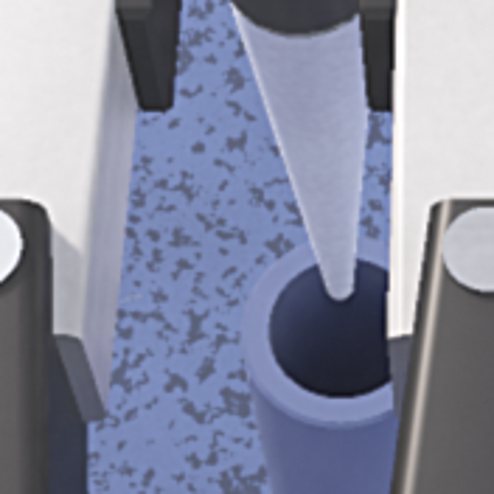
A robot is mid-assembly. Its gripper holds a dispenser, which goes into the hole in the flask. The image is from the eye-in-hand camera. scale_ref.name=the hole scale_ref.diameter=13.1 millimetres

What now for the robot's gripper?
It's lined up and straight, so guide it straight in.
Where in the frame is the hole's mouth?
[343, 327]
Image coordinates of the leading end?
[339, 287]
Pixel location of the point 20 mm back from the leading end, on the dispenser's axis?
[327, 177]
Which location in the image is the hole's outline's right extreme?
[418, 317]
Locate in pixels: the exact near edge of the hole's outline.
[351, 398]
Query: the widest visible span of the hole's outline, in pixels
151 px
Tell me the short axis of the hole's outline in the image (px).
139 px
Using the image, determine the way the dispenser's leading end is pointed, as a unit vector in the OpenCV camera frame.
[0.00, 0.59, 0.81]
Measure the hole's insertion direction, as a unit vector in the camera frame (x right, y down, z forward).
[0.00, 0.59, 0.81]
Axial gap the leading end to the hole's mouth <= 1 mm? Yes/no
No
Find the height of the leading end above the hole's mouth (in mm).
6.4 mm
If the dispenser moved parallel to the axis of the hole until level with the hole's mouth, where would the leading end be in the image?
[343, 318]
